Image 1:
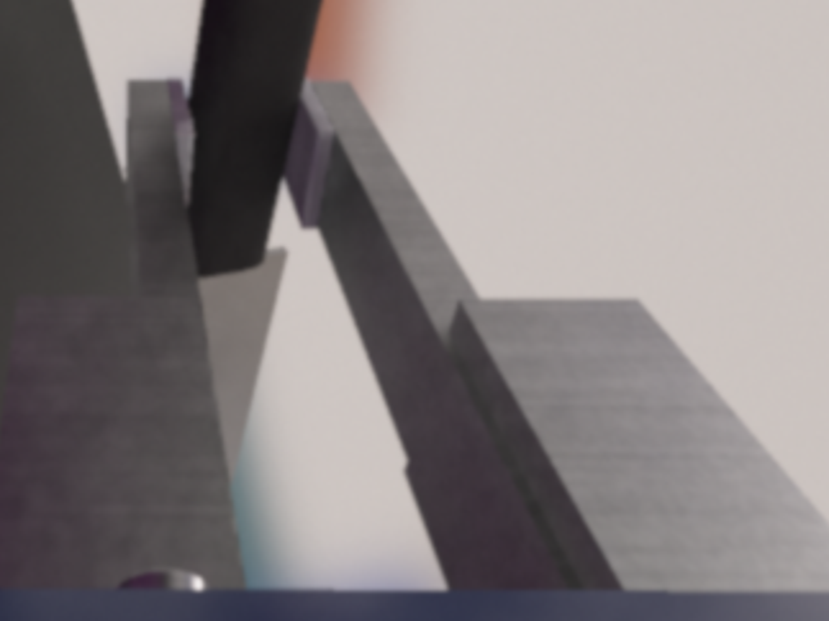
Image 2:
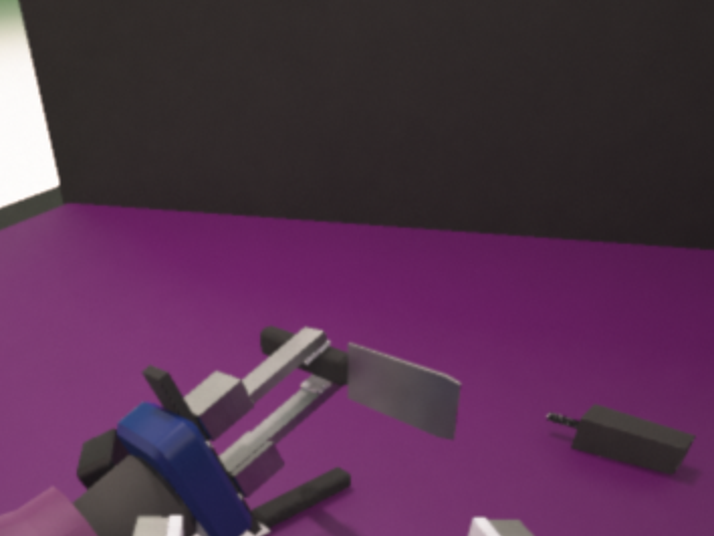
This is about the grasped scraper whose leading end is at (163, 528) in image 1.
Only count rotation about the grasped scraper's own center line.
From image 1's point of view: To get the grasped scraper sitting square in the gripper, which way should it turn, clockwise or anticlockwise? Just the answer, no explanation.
clockwise
